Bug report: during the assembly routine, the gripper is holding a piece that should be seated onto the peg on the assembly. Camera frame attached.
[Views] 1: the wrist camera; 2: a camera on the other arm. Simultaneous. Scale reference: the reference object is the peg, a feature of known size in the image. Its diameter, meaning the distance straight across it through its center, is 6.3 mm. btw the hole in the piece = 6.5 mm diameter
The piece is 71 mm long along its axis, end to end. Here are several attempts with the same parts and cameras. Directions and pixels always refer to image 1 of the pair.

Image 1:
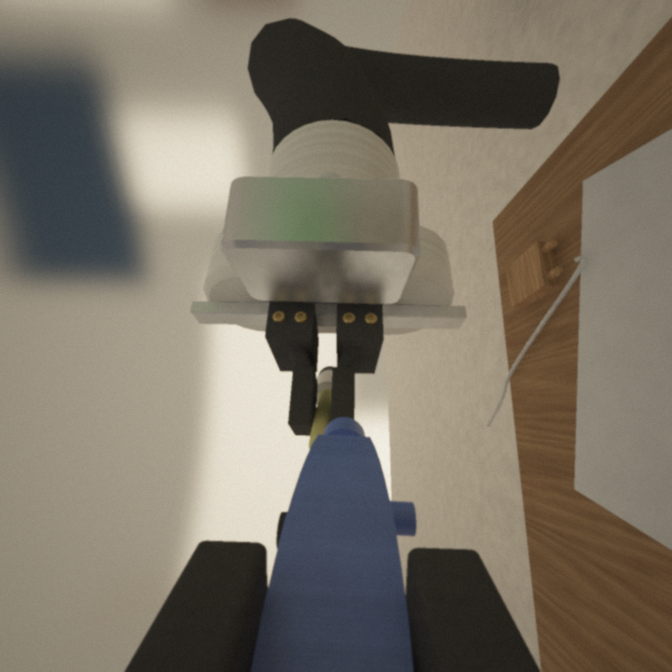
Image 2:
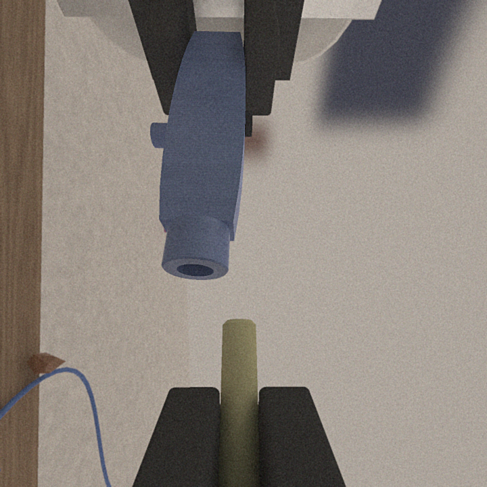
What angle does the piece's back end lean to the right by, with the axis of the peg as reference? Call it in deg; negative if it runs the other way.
-1
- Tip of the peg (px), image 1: [318, 446]
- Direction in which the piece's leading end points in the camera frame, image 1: [0.05, -0.14, 0.99]

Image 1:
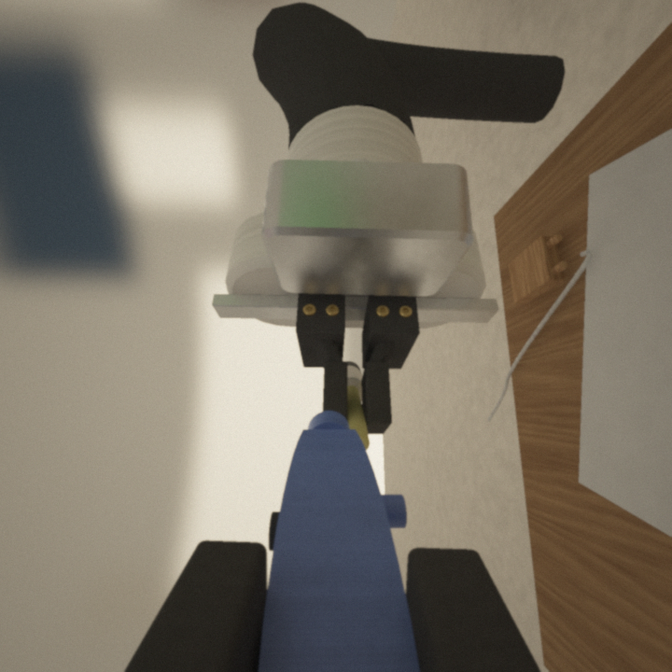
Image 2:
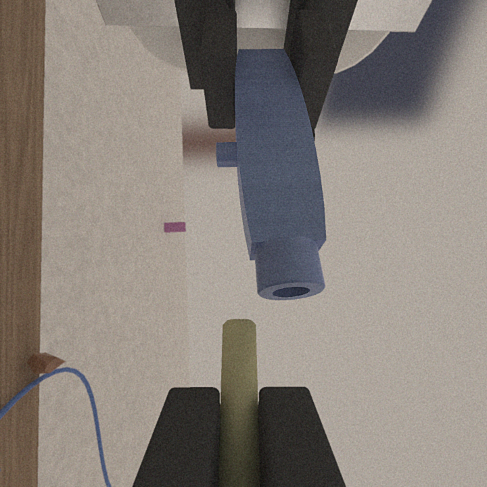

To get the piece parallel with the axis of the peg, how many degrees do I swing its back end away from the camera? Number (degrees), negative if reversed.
-2

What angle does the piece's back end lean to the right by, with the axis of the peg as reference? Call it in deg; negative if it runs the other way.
2
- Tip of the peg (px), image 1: [359, 444]
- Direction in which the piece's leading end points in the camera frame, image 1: [-0.03, -0.18, 0.98]

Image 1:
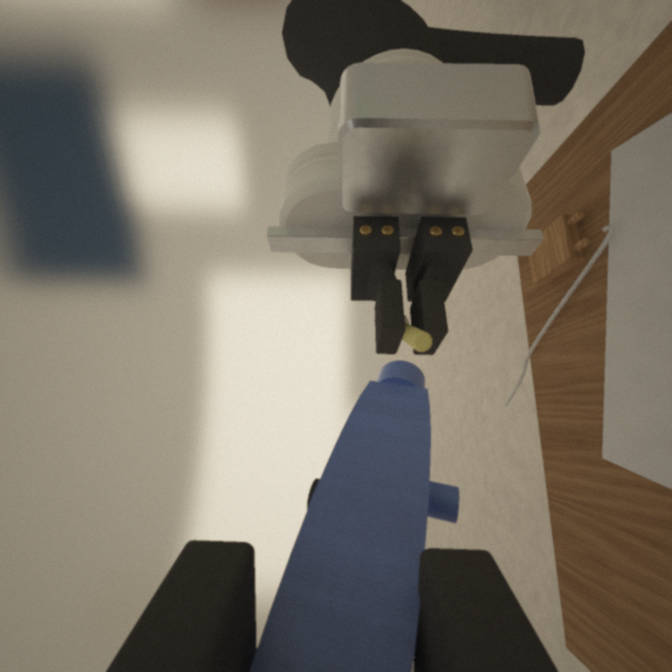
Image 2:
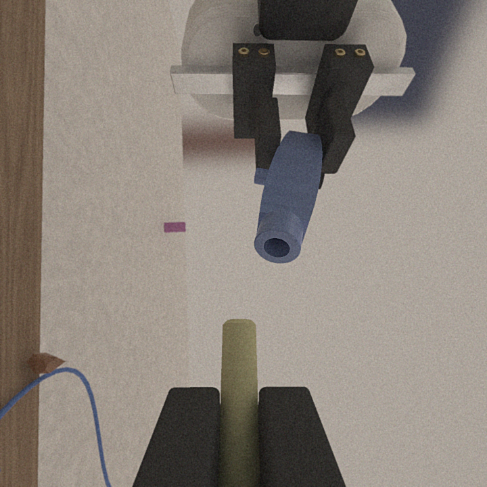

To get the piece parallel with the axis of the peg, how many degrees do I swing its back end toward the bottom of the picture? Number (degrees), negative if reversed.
-19

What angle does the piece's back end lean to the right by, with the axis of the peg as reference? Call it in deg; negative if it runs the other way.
-16
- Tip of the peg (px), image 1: [422, 342]
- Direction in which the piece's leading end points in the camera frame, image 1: [0.30, -0.46, 0.84]

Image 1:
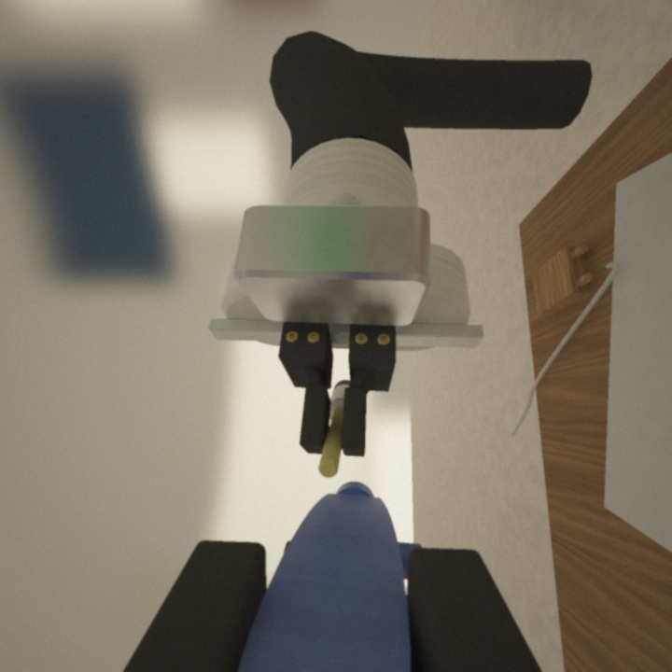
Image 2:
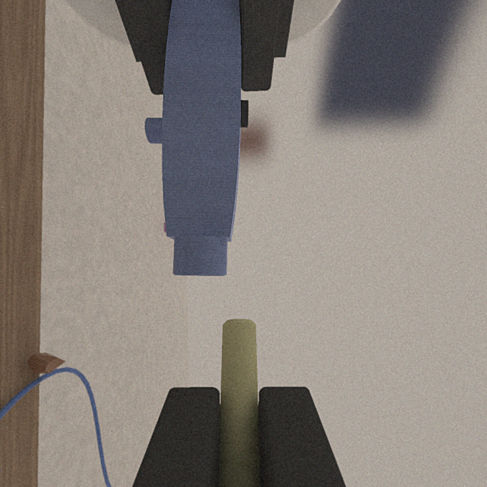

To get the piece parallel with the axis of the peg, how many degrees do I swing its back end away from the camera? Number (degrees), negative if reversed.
19

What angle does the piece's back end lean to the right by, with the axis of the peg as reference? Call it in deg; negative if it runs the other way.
-3
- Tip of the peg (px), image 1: [327, 469]
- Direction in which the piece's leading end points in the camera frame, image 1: [0.10, 0.20, 0.97]

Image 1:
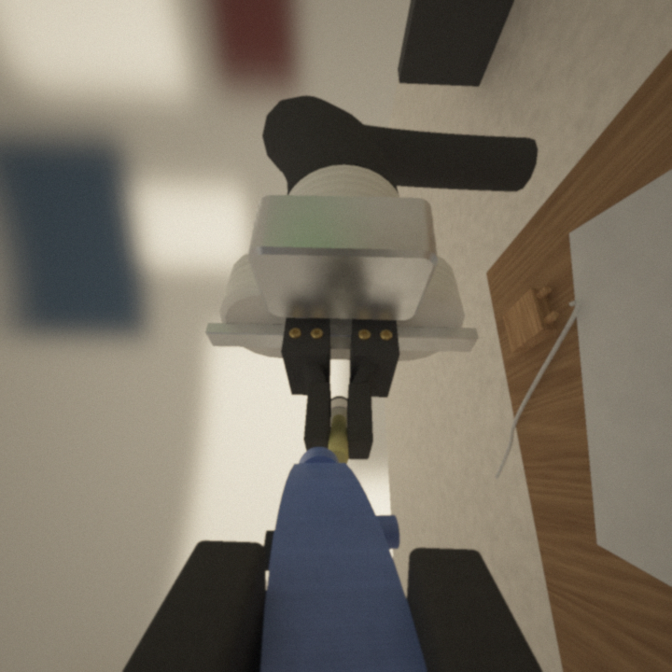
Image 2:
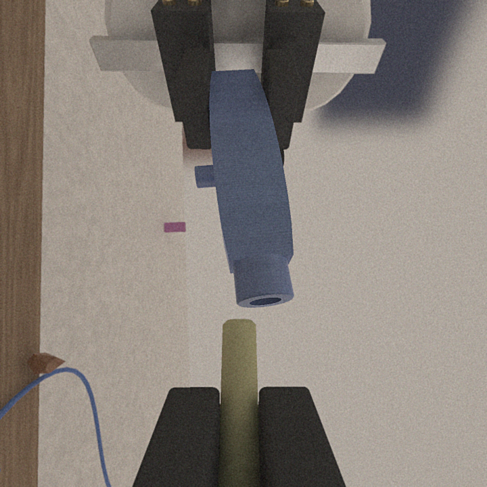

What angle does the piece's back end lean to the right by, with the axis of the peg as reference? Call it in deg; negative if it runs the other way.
6
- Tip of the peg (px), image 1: [337, 458]
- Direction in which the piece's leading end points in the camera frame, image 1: [-0.08, 0.02, 1.00]

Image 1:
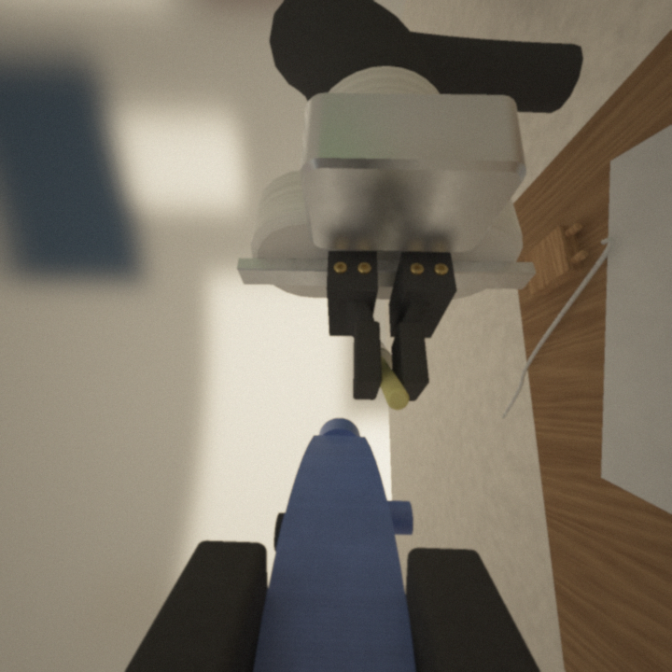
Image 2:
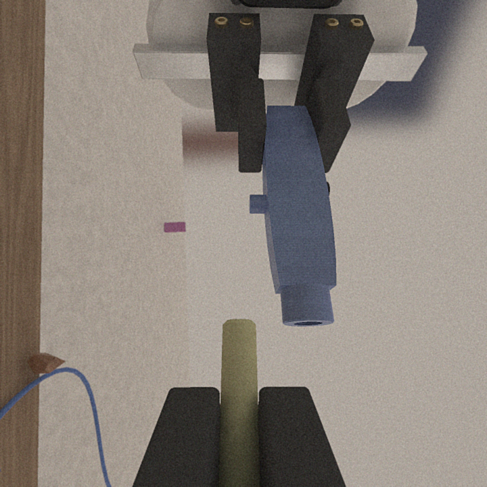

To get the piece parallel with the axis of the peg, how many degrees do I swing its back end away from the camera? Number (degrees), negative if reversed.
0

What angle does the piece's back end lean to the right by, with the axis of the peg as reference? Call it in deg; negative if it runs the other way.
0
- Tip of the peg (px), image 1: [398, 400]
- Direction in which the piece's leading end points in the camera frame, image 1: [0.02, -0.14, 0.99]
